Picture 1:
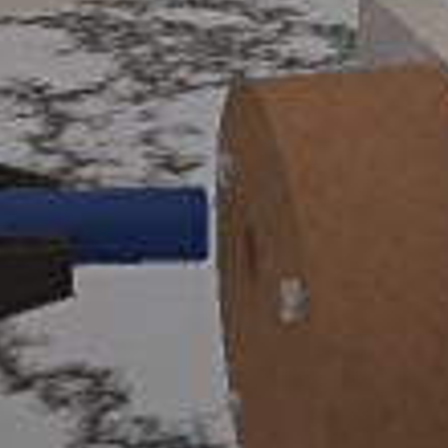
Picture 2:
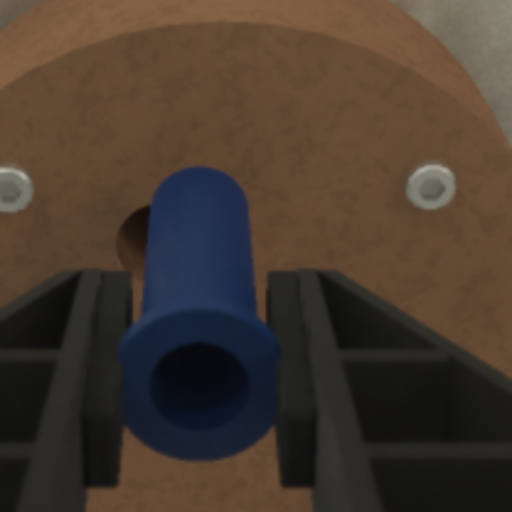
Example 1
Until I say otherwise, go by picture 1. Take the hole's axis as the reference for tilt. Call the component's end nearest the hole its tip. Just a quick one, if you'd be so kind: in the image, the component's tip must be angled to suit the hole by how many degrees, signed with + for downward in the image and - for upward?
-4°
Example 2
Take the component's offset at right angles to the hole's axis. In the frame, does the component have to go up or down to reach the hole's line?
It has to go down in the frame.
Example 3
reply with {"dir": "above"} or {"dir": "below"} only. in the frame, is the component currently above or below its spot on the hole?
{"dir": "above"}
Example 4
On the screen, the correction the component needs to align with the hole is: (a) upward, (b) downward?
(b) downward
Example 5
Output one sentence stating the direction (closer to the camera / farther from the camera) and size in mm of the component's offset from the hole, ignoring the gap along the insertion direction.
The component is 6.0 mm closer to the camera.
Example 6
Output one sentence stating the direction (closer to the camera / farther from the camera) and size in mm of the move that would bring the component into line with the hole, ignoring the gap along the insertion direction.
Move it 6.0 mm farther from the camera.
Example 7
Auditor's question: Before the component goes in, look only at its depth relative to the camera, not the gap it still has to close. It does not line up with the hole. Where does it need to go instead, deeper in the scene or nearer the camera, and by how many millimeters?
Deeper in the scene, 6.0 mm
